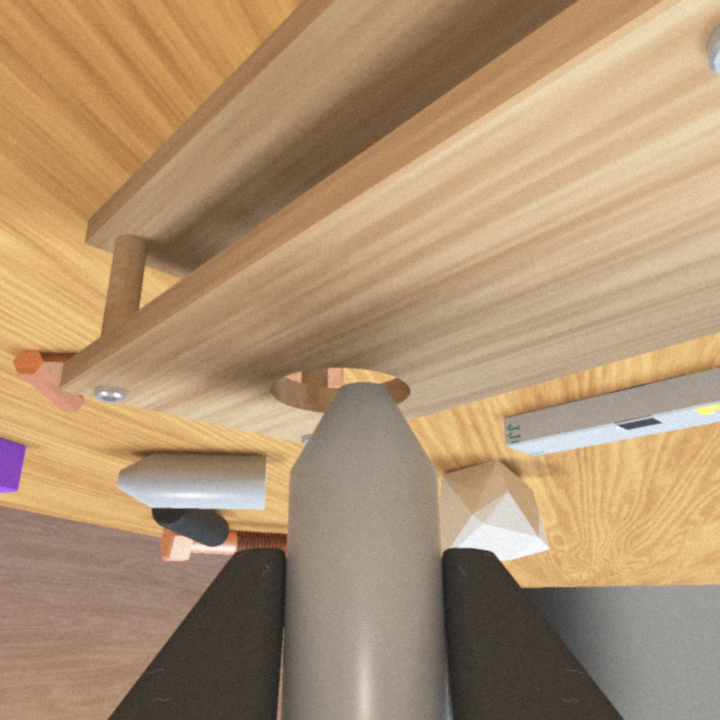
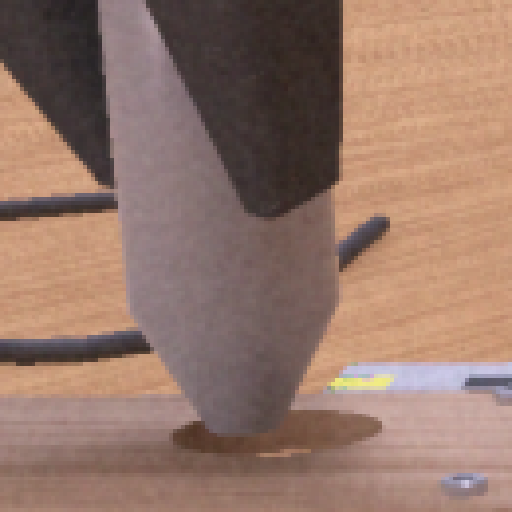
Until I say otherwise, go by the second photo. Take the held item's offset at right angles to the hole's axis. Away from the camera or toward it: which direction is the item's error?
Away from the camera.
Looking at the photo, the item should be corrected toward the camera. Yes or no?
Yes
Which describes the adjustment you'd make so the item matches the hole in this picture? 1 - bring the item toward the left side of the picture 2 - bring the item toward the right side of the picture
2
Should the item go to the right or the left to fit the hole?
It should go to the right.
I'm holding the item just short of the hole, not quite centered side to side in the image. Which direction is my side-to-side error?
Leftward.
